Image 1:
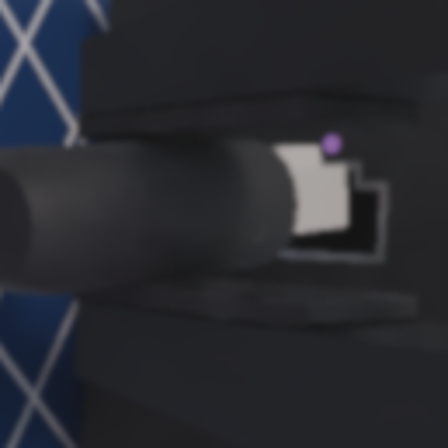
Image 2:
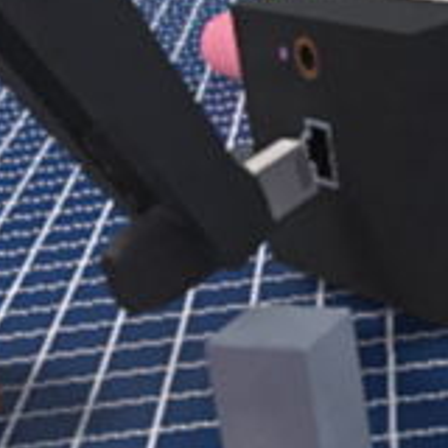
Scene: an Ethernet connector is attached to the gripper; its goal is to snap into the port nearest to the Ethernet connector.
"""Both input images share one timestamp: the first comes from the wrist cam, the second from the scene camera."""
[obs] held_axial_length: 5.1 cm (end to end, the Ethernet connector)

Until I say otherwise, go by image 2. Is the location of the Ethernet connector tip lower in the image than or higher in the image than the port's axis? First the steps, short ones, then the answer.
Tip at x=301, y=164, port at x=321, y=153
Gap along the axis ≈ 3.9 mm
Pushed straight in, it lands at x=316, y=159
Its miss has a component of 4.2 px down in the image
Scale that way ≈ 4.72 px/mm
Offset = 4.2 / 4.72 = 0.9 mm
Answer: Lower
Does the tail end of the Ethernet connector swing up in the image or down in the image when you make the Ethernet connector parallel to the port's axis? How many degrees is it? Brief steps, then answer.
Tip at x=301, y=164
50 mm back along its center line: x=122, y=282
If it were straight, that would be at x=93, y=233
The difference has a component of 55.0 px down in the image
At about 5.03 px/mm, that's 55.0 / 5.03 = 10.9 mm
Its tail end leans asin(10.9 / 50) = 13° that way, so its tip points up in the image
Answer: Up, 13°
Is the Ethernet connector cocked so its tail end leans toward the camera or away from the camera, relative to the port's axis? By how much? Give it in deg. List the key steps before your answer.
If it were straight, the Ethernet connector would be seen about 61° from end-on
It's seen about 58° from end-on
Its tail end leans 61 - 58 = 3° toward the camera, so its tip points away from the camera
Answer: Toward, 3°
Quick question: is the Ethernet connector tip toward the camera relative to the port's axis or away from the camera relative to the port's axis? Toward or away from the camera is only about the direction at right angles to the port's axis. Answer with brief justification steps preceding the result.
Image 2: tip at x=301, y=164, port at x=321, y=153
Image 1: tip at x=303, y=195, port at x=328, y=220
Let g be the gap along the axis, d the offset away from image 2's camera, and s the offset downward in image 2
s ≈ 0.9 mm
In image 2 it looks 4.8 mm out along the axis: 0.87 g + 0.5 d = 4.8
In image 1 it looks -2.3 mm across the axis (down is positive): -0.9 d + 0.43 s = -2.3
Solving: g = 3.8 mm, d = 3.0 mm
Answer: Away
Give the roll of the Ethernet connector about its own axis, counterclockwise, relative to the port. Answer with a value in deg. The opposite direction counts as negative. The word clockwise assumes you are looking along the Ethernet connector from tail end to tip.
+1
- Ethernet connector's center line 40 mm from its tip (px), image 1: x=64, y=216
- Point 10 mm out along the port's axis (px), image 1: x=297, y=215
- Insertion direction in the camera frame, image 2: [0.83, -0.32, 0.45]
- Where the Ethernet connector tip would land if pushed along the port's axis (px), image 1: x=315, y=198
